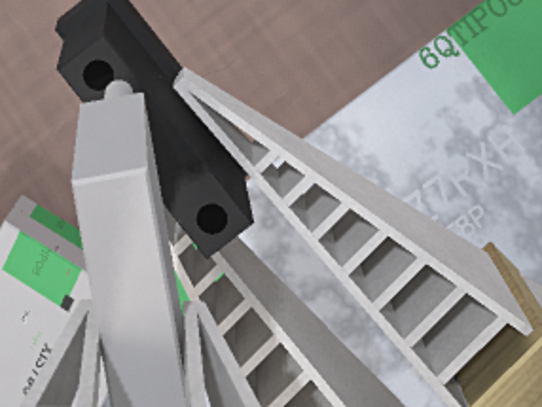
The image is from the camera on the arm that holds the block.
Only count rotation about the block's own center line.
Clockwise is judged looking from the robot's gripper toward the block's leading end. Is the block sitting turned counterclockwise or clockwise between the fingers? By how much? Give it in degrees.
Counterclockwise, 11 degrees
